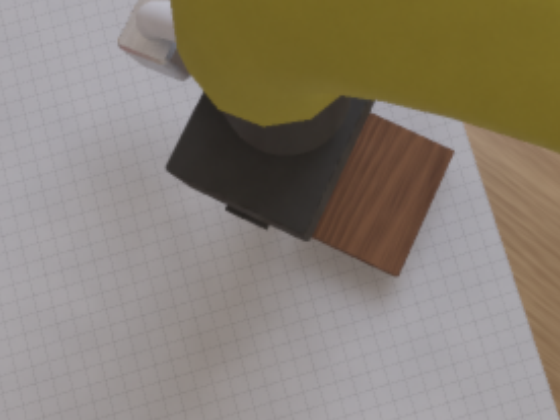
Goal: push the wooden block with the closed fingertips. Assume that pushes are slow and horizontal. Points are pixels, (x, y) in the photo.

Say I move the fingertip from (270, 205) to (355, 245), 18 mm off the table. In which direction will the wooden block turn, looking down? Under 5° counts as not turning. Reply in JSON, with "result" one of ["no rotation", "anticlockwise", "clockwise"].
{"result": "anticlockwise"}
